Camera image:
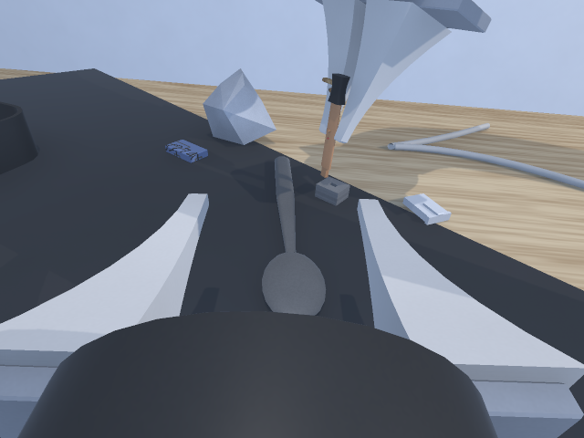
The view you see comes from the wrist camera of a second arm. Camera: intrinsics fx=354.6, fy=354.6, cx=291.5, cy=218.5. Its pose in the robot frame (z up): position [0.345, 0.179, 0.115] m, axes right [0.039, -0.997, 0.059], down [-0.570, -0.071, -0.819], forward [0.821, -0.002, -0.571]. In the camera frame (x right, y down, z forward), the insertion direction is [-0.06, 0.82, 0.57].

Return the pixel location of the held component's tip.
(324, 176)
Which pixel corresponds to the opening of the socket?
(333, 184)
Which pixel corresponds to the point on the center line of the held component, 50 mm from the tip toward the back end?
(338, 91)
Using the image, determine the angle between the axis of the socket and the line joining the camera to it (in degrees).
61.4 degrees
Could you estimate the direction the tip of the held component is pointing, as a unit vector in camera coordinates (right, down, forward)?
[-0.11, 0.85, 0.52]
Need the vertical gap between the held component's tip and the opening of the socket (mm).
5.4 mm
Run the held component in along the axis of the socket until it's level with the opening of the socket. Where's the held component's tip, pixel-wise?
(323, 183)
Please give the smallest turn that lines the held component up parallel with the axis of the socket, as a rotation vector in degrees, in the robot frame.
[-3, -4, 0]
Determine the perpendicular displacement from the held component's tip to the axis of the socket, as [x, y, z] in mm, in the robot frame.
[0.0, -6.2, 0.0]
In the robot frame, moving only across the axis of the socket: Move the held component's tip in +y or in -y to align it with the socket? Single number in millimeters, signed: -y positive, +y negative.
6.2
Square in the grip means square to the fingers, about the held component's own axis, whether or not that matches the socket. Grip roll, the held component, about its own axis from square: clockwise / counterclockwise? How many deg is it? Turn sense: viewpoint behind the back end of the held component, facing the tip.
Unclear from this view: somewhere between 16.0 degrees clockwise and 49.0 degrees counterclockwise. I'd look again from closer, or from another side.
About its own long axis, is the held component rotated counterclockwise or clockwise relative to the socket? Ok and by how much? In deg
Hard to tell from this view: probably between 62.0 degrees clockwise and 3.0 degrees counterclockwise. A closer look or another angle would help.
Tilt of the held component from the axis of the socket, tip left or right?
Left
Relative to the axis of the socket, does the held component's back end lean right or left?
Right
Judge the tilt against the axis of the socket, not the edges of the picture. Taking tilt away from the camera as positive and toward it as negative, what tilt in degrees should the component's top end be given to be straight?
-3.9°
